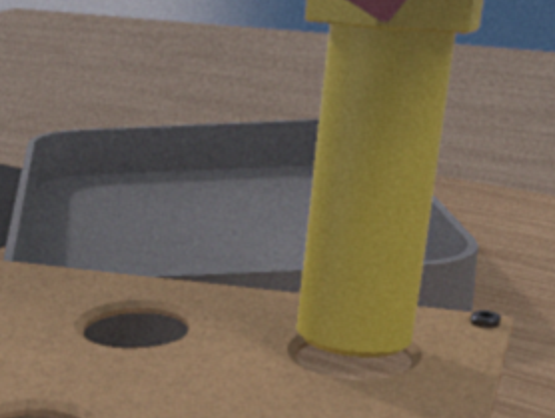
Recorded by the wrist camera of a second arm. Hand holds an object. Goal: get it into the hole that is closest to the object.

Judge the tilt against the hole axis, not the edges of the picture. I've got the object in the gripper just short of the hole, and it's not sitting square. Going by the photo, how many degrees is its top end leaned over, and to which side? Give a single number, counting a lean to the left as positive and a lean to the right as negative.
-4°
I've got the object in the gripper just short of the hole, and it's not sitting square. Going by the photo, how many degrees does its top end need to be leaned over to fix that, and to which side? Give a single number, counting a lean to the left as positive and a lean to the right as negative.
4°
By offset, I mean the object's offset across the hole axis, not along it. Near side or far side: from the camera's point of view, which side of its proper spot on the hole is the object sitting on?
Near side
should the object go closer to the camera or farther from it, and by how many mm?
farther from the camera, 2 mm
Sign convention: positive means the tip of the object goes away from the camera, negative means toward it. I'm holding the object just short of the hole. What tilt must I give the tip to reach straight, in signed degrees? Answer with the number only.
7
